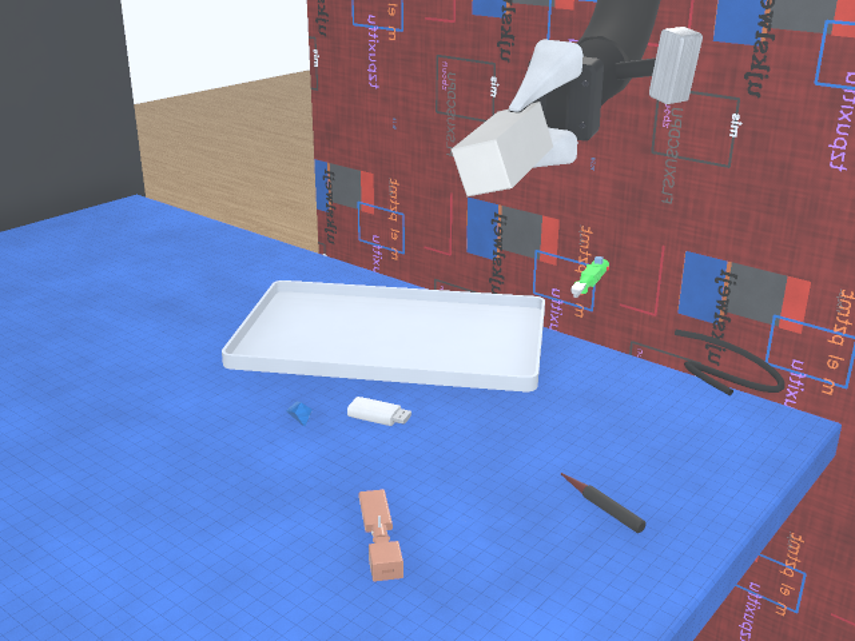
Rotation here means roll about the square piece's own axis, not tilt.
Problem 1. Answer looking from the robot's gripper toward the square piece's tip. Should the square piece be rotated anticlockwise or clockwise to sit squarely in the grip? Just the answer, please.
anticlockwise
